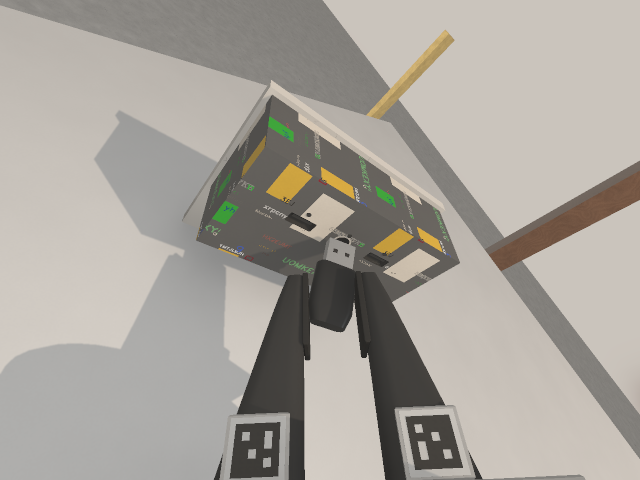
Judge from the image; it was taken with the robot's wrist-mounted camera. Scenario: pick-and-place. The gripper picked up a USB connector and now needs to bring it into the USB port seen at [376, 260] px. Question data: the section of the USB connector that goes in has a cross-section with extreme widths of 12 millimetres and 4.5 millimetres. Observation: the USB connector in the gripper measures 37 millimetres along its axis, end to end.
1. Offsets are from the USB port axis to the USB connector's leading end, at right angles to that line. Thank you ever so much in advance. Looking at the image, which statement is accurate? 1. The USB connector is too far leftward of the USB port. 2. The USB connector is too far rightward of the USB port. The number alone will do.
1
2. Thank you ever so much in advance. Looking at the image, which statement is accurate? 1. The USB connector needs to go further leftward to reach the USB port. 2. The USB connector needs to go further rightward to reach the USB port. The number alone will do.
2
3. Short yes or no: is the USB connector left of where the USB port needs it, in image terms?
Yes
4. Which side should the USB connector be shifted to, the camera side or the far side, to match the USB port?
The far side, 19.0 mm.
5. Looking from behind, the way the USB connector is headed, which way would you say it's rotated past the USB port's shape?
Counterclockwise.
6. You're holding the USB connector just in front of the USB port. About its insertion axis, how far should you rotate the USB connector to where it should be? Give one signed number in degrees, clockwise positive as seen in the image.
+15°
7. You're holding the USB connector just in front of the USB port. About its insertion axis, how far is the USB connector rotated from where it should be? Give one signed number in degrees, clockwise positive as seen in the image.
-15°
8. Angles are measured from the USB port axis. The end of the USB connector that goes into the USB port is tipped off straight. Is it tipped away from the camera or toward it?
toward
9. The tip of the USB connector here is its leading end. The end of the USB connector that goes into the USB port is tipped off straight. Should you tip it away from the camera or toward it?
away
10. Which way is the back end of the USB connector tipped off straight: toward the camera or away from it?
The back end is tipped away from the camera.
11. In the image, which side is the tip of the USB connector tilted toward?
Right
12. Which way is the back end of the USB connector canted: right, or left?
It's canted left.
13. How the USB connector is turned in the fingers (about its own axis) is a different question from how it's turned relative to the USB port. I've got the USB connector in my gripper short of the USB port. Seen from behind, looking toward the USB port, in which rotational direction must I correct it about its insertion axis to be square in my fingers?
Counter-clockwise
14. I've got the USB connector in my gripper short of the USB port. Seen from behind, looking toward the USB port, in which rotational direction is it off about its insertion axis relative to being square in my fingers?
Clockwise
